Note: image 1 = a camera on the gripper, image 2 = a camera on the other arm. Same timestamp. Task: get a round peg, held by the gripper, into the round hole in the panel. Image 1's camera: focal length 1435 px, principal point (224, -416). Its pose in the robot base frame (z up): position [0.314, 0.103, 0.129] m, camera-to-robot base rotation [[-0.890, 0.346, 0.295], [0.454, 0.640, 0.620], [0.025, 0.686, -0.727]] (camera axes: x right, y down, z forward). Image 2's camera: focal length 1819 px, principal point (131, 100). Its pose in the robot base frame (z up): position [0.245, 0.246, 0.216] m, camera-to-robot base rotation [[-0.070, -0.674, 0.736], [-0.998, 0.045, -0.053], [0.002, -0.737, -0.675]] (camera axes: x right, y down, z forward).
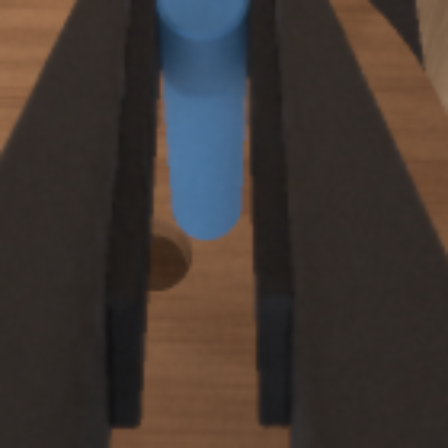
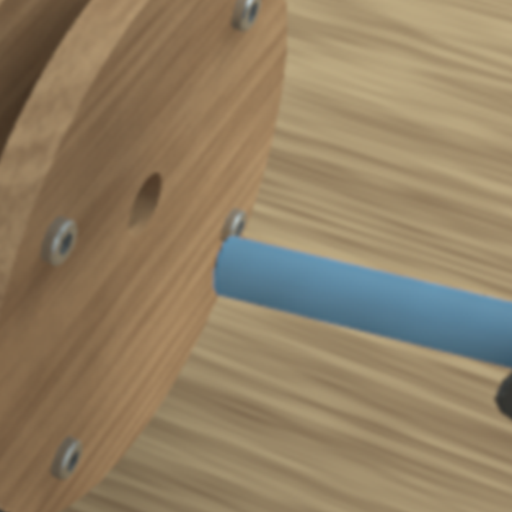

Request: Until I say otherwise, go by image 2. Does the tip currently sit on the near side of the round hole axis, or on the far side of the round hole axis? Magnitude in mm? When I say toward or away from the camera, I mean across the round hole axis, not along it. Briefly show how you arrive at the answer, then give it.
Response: Image 2: tip at (222, 265), round hole at (145, 204)
Image 1: tip at (206, 204), round hole at (154, 251)
Let g be the gap along the axis, d the offset away from image 2's camera, and s the offset downward in image 2
s ≈ 3.0 mm
In image 2 it looks 10.3 mm out along the axis: 0.94 g + 0.33 d = 10.3
In image 1 it looks 4.1 mm across the axis (right is positive): -0.77 d + 0.64 s = 4.1
Solving: g = 12.0 mm, d = -2.8 mm
Answer: near side, 2.8 mm
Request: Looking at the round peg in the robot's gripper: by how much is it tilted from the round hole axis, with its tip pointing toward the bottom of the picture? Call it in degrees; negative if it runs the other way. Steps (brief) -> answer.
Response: Tip at (222, 265)
30 mm back along its center line: (495, 331)
If it were straight, that would be at (482, 371)
The difference has a component of 41.6 px toward the top of the picture
At about 9.71 px/mm, that's 41.6 / 9.71 = 4.3 mm
Its back end leans asin(4.3 / 30) = 8° that way, so its tip points toward the bottom of the picture
Answer: 8
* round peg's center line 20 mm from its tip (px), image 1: (205, 126)
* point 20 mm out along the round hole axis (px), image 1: (171, 163)
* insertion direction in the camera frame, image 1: [-0.11, 0.72, 0.68]
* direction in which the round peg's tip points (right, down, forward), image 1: [0.00, 0.66, 0.75]
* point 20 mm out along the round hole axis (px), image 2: (306, 269)
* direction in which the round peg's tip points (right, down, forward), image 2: [-0.92, -0.20, 0.35]
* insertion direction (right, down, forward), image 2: [-0.87, -0.33, 0.36]
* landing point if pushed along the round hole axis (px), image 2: (127, 226)
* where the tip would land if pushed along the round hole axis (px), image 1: (194, 254)
